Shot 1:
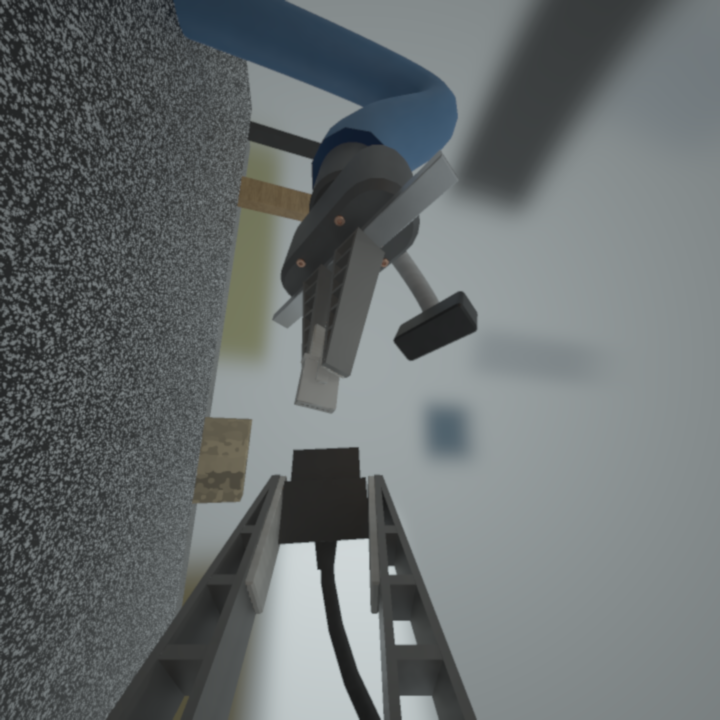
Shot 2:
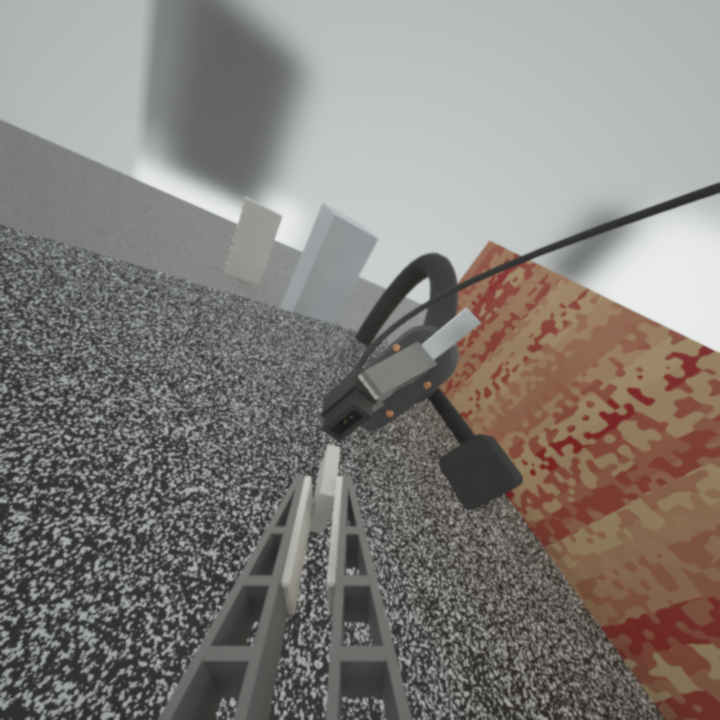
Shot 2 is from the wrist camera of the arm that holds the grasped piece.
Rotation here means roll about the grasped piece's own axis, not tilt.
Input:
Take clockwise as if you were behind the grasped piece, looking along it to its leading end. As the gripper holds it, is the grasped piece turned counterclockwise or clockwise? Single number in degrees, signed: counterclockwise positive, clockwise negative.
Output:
-17

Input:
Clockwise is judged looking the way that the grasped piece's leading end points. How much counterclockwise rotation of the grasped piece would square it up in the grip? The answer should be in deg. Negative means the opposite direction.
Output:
17

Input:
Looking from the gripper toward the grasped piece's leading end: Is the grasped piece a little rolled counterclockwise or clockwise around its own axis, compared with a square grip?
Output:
clockwise

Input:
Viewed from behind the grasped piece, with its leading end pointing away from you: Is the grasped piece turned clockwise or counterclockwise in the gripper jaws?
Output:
clockwise
